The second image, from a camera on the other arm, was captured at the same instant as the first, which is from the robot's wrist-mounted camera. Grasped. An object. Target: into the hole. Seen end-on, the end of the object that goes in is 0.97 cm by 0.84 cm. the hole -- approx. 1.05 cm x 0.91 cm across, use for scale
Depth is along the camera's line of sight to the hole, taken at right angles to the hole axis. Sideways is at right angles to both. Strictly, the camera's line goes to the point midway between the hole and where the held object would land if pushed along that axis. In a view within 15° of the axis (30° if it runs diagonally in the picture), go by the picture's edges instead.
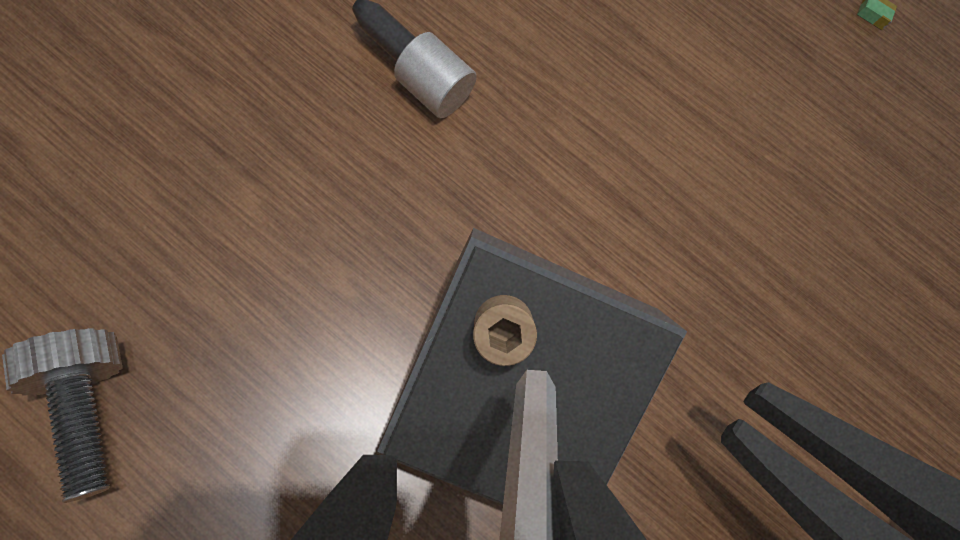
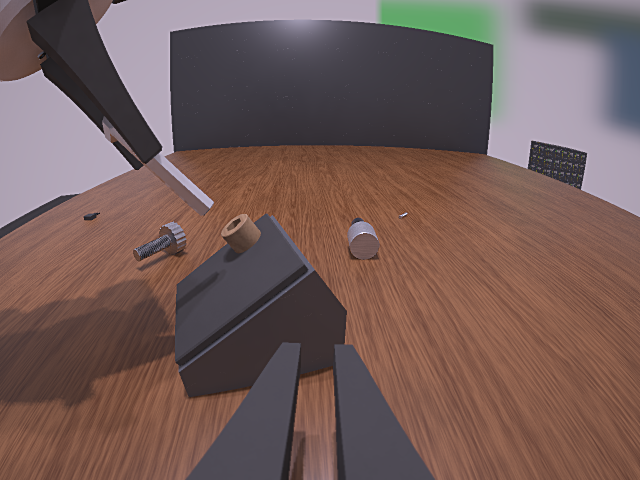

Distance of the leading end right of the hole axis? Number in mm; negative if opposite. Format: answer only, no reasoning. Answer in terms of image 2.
-5.1

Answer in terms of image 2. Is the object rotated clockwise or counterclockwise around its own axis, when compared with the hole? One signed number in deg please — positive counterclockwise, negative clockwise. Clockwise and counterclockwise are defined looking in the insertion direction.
22

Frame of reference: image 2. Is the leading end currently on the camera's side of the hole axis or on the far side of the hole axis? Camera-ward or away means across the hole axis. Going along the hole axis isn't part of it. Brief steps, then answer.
Image 2: leading end at (208, 209), hole at (233, 224)
Image 1: leading end at (535, 384), hole at (505, 335)
Let g be the gap along the axis, d the offset away from image 2's camera, and s the offset to the right in image 2
s ≈ -5.1 mm
In image 2 it looks 13.7 mm out along the axis: 0.94 g + 0.33 d + 0.01 s = 13.7
In image 1 it looks 6.1 mm across the axis (right is positive): -0.92 d + 0.4 s = 6.1
Solving: g = 17.7 mm, d = -8.8 mm
=> camera's side

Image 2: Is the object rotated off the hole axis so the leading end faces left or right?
right
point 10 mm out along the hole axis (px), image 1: (506, 346)
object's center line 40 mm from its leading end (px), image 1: (531, 493)
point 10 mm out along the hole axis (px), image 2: (222, 210)
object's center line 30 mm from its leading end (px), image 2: (162, 168)
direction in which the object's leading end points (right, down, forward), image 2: [0.63, 0.61, 0.48]
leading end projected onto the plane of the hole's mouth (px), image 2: (229, 235)
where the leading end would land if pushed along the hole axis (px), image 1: (530, 361)

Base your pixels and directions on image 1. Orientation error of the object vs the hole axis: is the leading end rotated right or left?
right

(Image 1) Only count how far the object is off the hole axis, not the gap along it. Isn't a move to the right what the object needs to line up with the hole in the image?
No

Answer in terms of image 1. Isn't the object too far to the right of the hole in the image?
Yes
